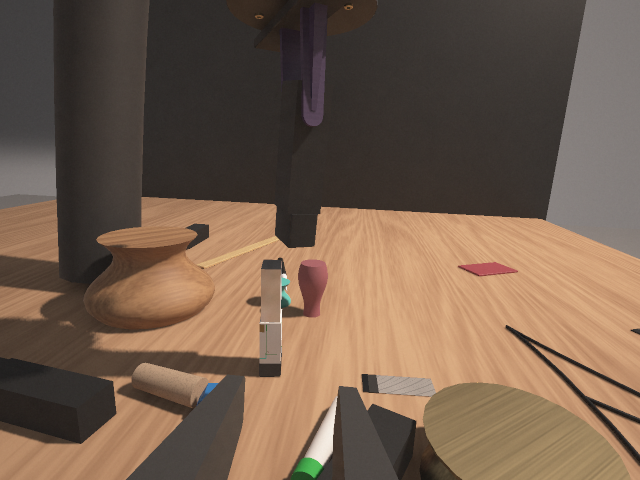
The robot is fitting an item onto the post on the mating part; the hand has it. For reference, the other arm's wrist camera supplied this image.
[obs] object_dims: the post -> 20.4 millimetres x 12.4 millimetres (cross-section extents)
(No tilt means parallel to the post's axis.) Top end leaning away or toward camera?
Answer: toward
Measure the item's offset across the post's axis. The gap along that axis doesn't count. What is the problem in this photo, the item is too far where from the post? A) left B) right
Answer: B
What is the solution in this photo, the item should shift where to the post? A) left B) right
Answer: A
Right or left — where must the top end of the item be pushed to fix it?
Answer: It must be pushed to the left.
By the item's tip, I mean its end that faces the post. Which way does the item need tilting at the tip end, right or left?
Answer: Right
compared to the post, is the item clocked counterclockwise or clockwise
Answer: counterclockwise
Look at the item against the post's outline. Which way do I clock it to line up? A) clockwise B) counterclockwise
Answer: A
